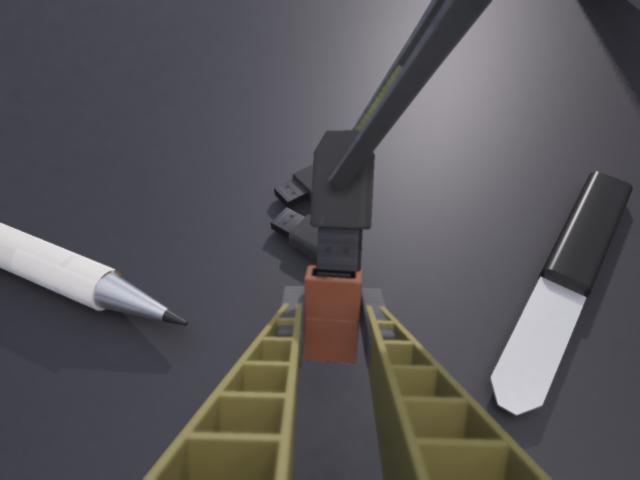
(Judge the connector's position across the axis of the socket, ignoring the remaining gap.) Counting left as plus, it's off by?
-1.2 mm

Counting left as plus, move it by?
1.2 mm

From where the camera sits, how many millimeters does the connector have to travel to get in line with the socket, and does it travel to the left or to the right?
1.2 mm, to the left

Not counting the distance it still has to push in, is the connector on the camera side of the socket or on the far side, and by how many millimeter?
On the camera side, 4.2 mm.

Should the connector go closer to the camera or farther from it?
Farther

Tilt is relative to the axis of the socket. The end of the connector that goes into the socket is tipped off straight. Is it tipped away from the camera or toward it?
toward

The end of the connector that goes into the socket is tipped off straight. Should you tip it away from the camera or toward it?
away

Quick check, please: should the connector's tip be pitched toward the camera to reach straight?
No
